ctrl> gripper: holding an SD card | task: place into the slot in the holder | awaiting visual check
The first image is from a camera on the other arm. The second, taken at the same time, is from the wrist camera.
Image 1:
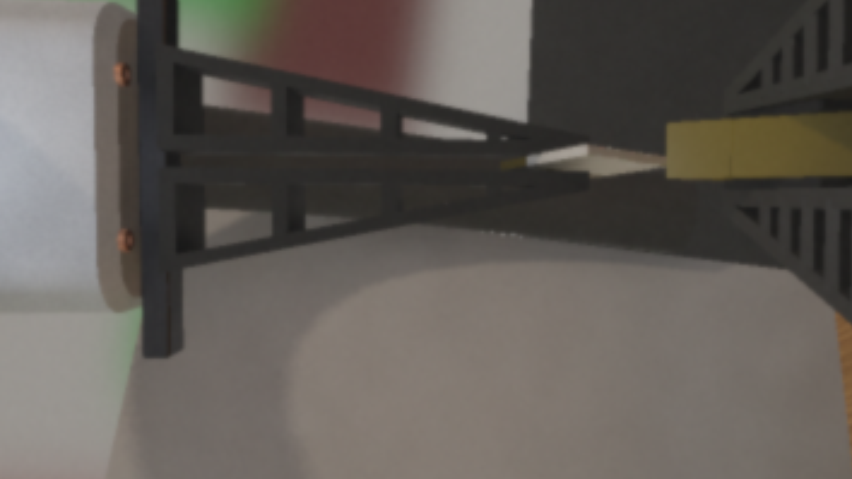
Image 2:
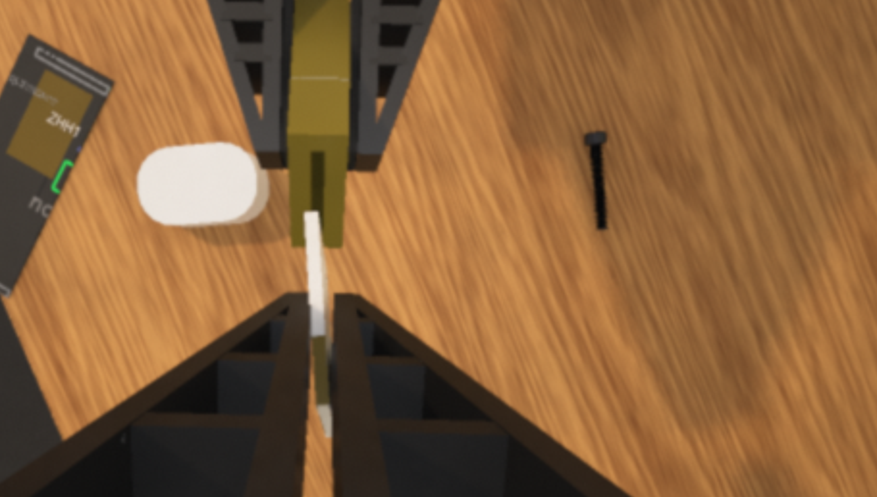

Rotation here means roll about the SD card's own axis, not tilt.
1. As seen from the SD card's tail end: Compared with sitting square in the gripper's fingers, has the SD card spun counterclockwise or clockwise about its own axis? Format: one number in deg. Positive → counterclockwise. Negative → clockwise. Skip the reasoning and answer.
4
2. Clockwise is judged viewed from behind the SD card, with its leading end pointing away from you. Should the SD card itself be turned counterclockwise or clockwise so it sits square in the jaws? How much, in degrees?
clockwise, 4°
